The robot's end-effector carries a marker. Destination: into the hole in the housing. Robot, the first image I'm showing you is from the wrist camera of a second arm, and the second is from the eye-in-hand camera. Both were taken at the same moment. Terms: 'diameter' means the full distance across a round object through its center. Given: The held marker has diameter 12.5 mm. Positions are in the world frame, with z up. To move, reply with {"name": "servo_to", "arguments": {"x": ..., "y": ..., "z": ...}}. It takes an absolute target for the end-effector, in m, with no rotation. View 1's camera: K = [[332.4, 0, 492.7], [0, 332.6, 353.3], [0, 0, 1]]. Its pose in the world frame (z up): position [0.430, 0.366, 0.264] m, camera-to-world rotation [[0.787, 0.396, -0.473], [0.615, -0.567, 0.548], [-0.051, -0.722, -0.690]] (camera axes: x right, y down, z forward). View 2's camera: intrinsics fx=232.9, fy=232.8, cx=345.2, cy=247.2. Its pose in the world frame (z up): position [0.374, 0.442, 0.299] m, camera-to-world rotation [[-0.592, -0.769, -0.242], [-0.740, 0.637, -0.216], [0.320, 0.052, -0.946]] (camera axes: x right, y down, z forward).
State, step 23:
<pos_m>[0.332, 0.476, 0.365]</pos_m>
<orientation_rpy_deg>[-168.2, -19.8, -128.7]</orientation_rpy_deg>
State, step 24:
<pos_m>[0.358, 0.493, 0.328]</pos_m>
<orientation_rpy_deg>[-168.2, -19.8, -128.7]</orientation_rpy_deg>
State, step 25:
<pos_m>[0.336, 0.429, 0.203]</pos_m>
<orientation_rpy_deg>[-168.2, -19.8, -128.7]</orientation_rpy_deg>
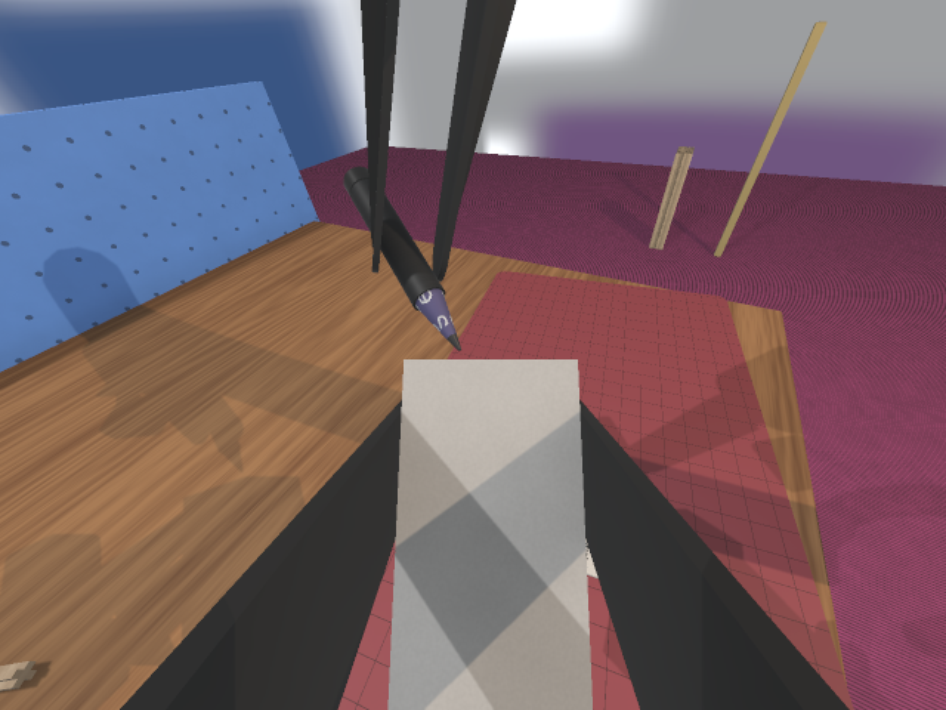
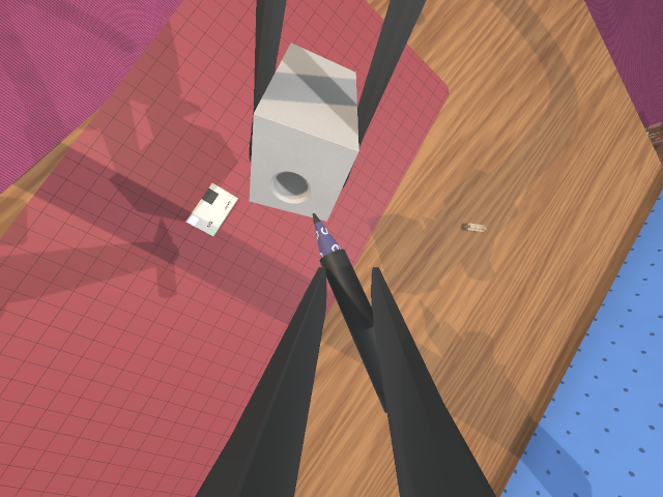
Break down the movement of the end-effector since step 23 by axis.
[0.004, -0.047, -0.162]

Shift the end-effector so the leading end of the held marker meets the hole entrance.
{"name": "servo_to", "arguments": {"x": 0.351, "y": 0.430, "z": 0.201}}

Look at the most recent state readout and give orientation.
[-168.2, -19.8, -128.7]
